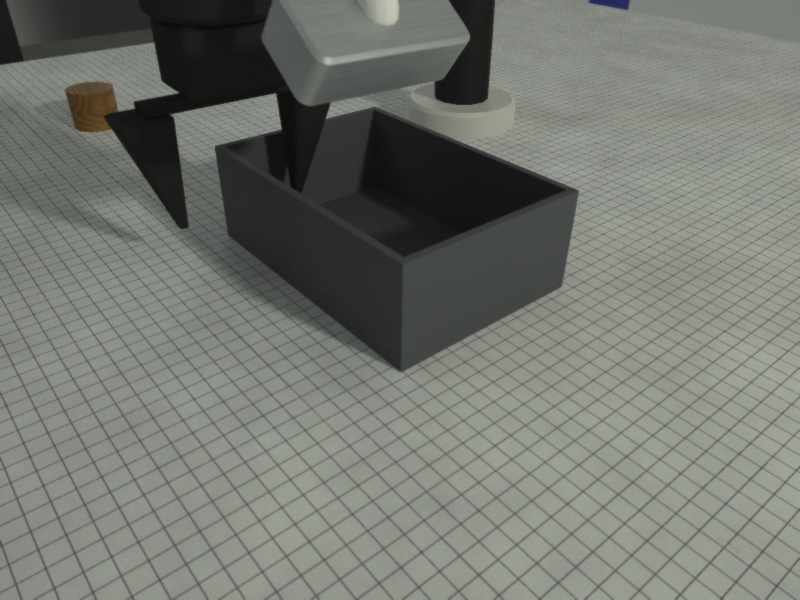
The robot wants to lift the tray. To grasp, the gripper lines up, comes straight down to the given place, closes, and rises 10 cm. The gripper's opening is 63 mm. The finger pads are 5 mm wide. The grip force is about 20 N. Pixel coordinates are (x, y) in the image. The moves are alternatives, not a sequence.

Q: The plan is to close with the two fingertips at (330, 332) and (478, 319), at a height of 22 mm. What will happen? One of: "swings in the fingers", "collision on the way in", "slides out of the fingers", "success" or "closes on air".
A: slides out of the fingers

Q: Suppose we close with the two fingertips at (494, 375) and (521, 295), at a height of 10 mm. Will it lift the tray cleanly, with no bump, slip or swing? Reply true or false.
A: false

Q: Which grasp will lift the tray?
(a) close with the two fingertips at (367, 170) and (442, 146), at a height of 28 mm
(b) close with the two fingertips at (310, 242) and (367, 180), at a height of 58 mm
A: (a)

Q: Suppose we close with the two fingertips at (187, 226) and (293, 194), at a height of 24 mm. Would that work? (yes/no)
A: yes

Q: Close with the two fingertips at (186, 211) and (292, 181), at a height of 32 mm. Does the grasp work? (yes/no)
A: yes

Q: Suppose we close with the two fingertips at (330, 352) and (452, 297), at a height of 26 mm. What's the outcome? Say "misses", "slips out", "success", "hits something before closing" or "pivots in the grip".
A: hits something before closing
